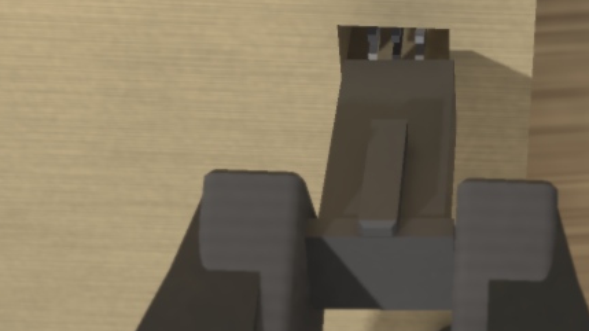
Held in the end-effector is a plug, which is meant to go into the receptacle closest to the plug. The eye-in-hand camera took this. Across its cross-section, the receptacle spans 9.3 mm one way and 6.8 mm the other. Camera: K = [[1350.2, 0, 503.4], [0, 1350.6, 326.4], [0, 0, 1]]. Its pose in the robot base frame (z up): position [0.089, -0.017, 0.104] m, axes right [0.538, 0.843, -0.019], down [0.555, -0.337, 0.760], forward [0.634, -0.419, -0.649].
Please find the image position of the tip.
(401, 91)
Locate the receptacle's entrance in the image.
(394, 59)
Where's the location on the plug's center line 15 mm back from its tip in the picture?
(389, 204)
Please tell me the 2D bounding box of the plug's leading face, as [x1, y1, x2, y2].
[344, 57, 456, 123]
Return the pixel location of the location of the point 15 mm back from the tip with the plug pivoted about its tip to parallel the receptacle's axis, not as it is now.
(388, 218)
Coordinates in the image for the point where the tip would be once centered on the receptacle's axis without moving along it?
(392, 79)
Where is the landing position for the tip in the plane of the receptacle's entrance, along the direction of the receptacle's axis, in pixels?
(404, 71)
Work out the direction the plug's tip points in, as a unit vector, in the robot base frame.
[0.08, -0.06, -1.00]
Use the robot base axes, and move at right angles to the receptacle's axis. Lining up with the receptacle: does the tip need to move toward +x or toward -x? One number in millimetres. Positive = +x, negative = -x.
-1
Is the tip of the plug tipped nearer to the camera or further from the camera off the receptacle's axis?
Further
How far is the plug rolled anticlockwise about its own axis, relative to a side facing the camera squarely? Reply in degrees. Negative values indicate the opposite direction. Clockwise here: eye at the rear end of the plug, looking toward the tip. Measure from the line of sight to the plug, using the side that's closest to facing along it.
+9
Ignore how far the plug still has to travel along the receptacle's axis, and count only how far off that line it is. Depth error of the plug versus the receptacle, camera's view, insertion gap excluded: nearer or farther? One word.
farther
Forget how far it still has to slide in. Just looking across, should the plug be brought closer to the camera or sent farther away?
closer
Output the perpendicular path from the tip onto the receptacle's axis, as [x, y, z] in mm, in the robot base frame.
[-1.4, 0.0, 0.0]
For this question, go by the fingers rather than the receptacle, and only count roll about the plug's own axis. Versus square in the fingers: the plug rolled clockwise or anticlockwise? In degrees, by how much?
Anticlockwise, 2°
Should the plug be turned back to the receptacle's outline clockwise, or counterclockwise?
clockwise
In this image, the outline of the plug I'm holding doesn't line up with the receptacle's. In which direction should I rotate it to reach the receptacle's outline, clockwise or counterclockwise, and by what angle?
Clockwise, 2°.
